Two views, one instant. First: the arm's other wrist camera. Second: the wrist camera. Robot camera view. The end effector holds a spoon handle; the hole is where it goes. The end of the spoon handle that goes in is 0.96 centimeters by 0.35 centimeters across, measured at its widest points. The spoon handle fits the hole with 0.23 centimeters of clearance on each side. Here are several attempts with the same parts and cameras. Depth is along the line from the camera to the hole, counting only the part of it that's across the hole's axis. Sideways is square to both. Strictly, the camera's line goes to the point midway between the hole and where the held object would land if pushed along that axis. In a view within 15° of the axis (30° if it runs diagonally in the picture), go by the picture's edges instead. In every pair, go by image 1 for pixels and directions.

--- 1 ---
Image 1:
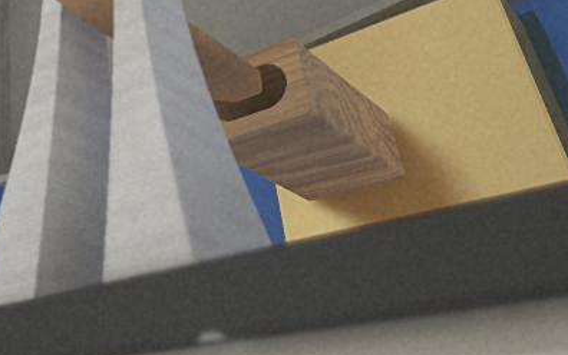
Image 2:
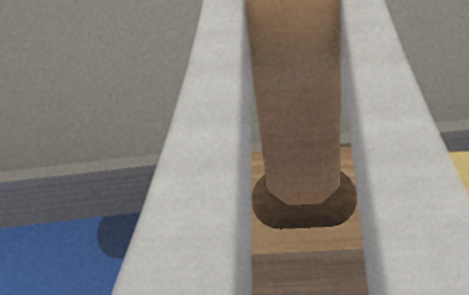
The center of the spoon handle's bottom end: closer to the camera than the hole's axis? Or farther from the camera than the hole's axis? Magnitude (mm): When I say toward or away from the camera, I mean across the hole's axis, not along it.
0 mm

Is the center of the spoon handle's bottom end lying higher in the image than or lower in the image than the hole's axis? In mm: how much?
0 mm

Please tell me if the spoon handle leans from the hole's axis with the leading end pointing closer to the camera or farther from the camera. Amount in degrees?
0 deg

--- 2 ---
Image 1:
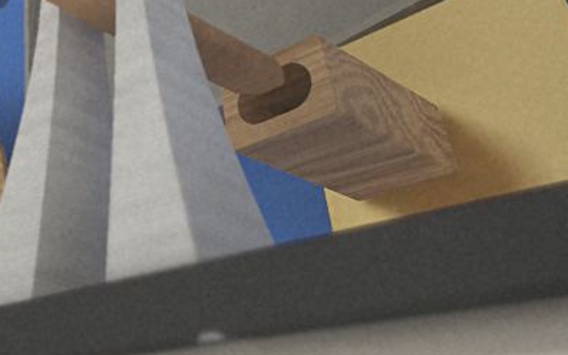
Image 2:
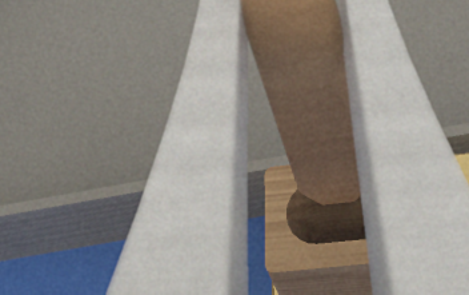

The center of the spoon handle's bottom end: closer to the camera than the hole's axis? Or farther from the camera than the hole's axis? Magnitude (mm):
farther, 1 mm

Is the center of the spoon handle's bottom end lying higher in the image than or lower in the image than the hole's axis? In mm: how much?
higher, 1 mm

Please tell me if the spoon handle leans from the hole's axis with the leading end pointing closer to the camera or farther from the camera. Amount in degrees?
0 deg

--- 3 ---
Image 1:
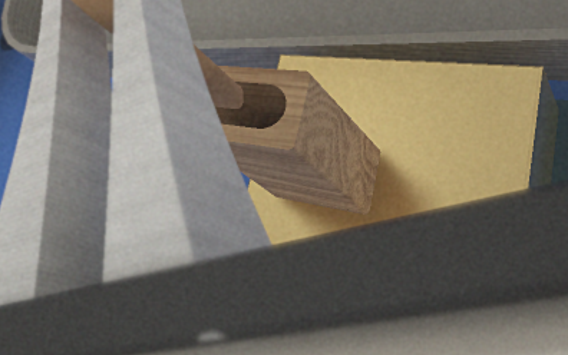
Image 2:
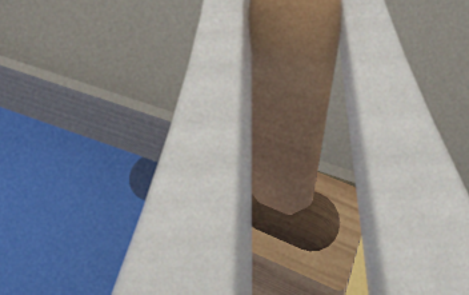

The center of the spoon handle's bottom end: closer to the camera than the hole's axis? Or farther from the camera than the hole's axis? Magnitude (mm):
farther, 1 mm

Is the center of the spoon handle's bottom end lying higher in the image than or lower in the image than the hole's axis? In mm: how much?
lower, 2 mm

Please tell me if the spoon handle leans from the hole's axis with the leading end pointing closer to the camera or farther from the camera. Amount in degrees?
0 deg

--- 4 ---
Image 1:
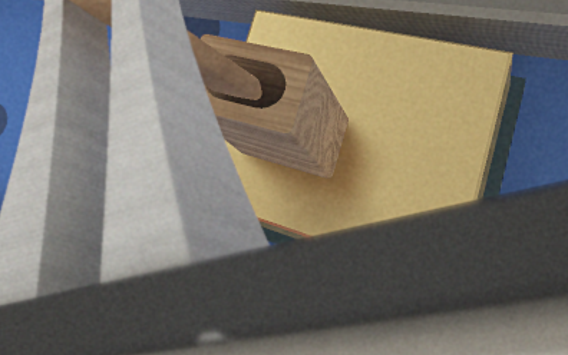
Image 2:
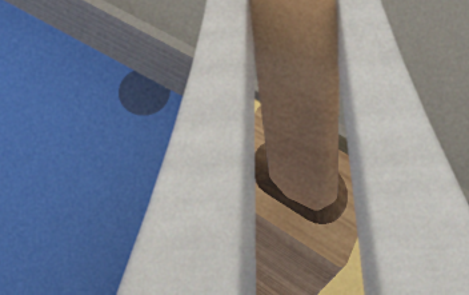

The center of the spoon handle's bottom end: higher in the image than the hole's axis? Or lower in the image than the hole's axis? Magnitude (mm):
lower, 2 mm

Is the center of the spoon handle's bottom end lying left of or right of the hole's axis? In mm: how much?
right, 1 mm

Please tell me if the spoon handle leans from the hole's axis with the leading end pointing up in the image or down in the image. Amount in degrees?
down, 6 deg
